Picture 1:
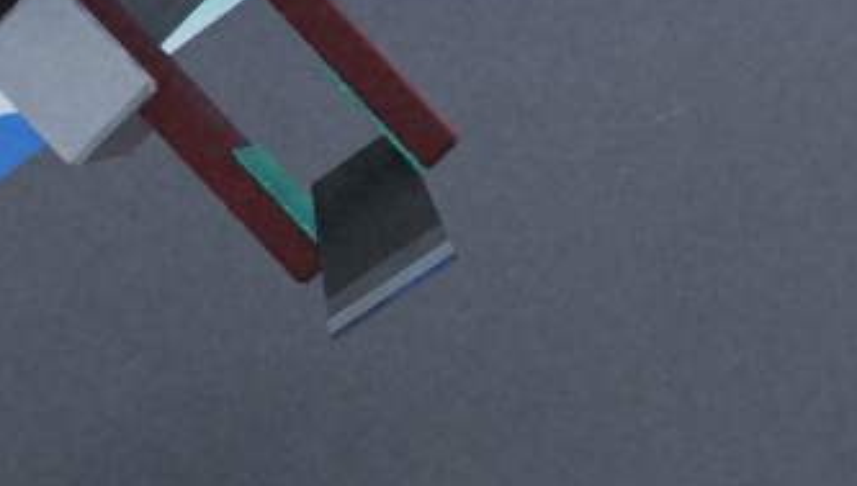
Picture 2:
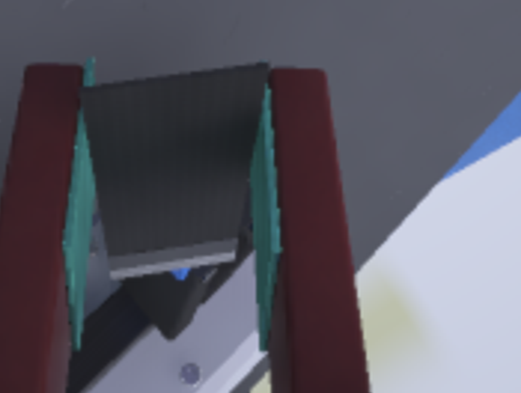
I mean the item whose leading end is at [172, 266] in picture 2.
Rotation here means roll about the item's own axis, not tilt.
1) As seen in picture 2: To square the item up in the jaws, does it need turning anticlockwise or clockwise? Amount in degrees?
Clockwise, 9.1°
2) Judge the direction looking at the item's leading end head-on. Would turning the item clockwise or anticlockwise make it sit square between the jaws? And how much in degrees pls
Anticlockwise, 9.1°
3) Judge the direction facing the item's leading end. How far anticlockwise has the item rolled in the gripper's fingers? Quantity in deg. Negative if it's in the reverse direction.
-9.1
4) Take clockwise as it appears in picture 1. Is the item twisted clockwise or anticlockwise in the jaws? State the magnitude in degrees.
Clockwise, 9.1°
